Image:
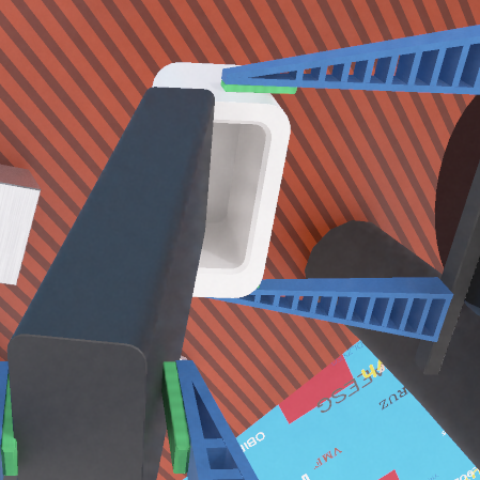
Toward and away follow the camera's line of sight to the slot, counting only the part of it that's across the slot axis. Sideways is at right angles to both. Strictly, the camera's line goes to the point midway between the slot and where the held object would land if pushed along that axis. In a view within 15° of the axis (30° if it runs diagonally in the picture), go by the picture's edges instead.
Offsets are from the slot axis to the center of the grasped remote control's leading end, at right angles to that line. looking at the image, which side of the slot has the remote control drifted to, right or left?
left

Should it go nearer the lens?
No

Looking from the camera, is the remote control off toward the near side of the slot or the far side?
Near side

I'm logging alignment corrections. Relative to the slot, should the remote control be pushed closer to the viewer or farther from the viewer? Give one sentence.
It should be pushed farther from the viewer.

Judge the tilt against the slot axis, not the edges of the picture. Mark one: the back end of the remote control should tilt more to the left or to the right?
right

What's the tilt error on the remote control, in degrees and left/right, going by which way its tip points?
11° right

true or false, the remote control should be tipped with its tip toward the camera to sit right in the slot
true

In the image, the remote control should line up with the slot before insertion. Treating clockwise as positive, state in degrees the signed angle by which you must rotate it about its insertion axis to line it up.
+3°
